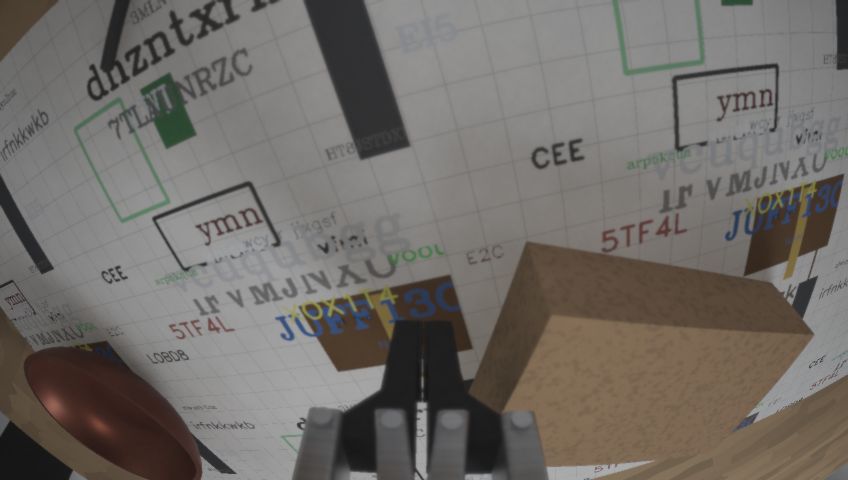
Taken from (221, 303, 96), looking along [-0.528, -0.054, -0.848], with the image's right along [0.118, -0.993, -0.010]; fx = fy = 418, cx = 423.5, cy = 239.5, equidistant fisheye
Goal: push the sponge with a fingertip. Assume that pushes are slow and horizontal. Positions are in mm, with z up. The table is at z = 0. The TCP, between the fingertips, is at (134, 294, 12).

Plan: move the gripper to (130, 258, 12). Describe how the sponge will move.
It slides along with almost no turn.

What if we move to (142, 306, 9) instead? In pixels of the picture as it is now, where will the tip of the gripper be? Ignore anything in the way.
(383, 310)

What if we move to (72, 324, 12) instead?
(327, 439)
